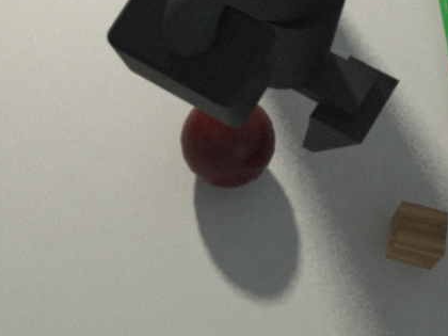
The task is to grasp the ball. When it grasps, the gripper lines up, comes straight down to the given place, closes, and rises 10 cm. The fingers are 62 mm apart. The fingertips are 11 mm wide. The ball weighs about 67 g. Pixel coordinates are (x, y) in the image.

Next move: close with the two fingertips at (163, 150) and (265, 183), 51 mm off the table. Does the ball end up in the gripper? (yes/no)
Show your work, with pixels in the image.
Way in: clear.
Between the pads: nothing. They close 5 mm to the side of it.
Answer: no
